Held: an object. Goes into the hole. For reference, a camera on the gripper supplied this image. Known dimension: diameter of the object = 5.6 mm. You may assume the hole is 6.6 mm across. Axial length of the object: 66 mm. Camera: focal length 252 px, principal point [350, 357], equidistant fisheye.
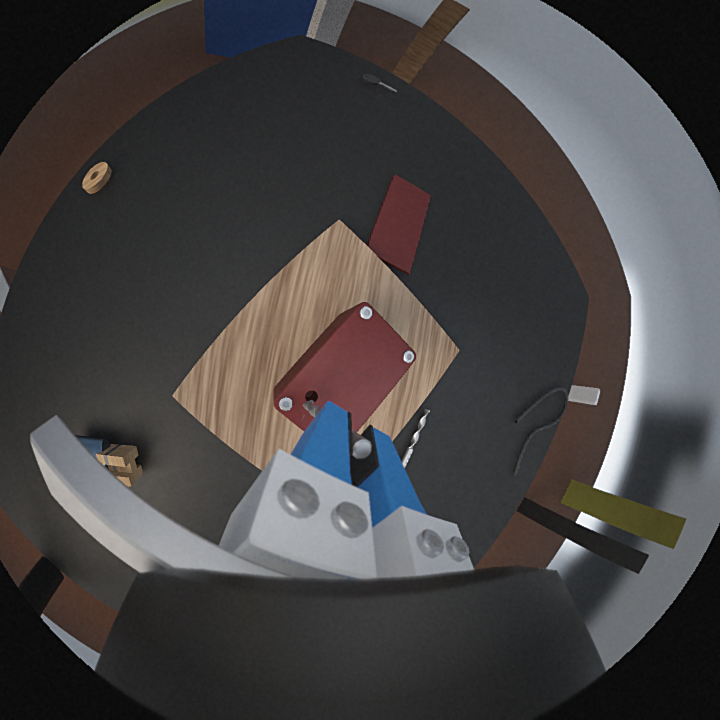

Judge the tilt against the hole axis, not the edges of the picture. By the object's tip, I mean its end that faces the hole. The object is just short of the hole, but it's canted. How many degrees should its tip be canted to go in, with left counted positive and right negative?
-4.5°

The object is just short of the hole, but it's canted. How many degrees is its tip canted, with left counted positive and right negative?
+4.5°

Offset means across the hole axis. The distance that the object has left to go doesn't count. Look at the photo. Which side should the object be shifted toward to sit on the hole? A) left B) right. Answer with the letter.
B

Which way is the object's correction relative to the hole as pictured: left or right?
Right

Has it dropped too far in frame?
Yes

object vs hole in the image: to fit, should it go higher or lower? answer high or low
high

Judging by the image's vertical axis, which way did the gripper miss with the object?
Down
